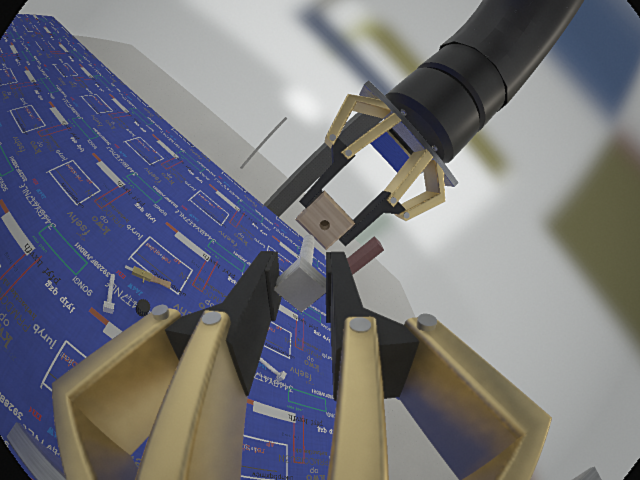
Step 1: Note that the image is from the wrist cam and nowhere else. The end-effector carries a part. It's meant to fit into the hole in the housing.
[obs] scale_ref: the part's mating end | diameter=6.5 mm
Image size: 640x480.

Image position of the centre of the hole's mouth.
(324, 225)
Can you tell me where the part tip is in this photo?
(309, 239)
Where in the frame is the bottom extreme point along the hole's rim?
(324, 230)
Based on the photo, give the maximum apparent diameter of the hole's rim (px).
10
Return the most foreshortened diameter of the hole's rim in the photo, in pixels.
10
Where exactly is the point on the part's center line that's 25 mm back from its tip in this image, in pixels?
(305, 257)
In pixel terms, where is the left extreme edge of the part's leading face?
(303, 239)
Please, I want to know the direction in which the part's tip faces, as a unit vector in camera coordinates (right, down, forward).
[-0.01, -0.33, 0.94]
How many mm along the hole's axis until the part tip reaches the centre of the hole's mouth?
Hard to tell when looking along the axis: about 27 to 44 mm. A look from the side would settle it.
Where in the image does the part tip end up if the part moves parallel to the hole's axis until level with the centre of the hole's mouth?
(312, 227)
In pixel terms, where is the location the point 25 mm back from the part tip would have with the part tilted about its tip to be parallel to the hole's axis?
(305, 254)
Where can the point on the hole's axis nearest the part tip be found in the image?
(324, 237)
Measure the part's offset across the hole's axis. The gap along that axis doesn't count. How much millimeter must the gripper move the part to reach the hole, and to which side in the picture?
9 mm to the right
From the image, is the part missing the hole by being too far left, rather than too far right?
Yes
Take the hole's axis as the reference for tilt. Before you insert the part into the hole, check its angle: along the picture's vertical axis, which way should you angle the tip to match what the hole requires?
Down
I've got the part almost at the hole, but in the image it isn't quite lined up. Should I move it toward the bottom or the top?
top
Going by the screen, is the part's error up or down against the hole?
The error is down on the screen.
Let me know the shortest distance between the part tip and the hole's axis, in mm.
9
